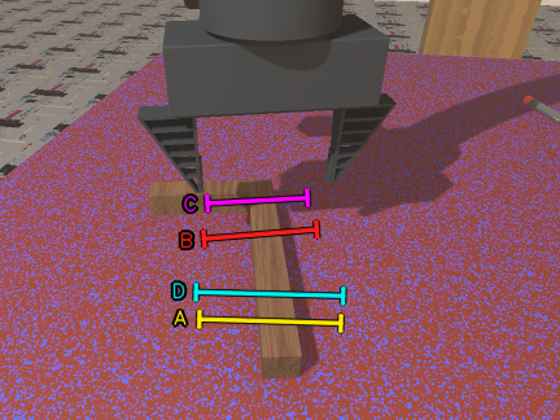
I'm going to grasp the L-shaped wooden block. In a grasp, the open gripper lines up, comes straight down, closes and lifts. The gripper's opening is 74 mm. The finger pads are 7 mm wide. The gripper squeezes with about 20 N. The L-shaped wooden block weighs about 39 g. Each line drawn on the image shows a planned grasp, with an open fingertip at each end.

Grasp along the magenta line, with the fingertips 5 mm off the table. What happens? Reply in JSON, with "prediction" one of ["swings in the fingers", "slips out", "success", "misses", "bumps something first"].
{"prediction": "bumps something first"}
